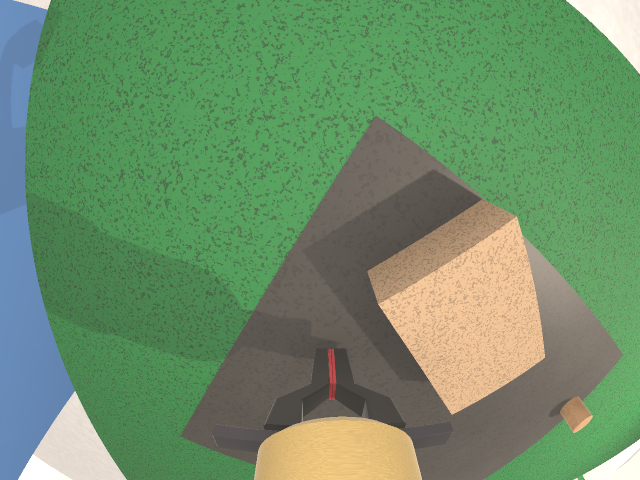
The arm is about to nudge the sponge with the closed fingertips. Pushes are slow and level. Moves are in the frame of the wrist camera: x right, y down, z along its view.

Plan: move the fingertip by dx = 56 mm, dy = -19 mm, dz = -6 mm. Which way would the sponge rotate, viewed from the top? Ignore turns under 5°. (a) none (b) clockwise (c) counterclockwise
a

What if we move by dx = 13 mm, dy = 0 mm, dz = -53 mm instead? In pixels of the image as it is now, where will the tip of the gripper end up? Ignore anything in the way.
(371, 409)

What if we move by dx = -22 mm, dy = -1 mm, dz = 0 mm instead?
(287, 355)
